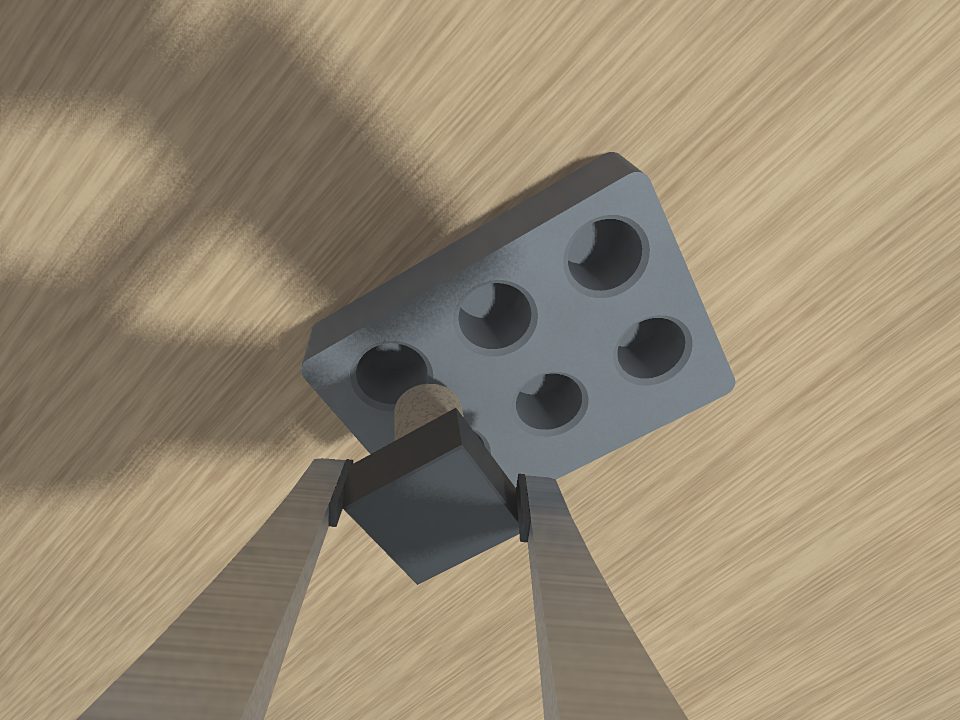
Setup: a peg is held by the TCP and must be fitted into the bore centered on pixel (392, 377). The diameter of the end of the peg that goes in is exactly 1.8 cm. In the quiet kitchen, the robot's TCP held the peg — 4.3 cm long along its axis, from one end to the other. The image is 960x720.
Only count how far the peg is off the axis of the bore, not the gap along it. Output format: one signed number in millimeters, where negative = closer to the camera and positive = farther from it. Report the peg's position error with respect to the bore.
8.1

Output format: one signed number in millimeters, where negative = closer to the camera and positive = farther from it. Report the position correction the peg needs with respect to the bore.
-8.1

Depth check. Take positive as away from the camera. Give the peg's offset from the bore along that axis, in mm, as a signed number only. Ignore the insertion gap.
+8.1

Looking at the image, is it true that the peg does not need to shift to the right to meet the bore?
Yes
